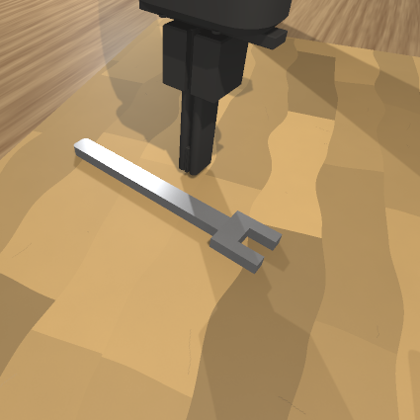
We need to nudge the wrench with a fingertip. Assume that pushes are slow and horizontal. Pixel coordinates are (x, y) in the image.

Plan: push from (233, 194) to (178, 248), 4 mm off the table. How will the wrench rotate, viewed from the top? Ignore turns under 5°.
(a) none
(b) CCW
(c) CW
c
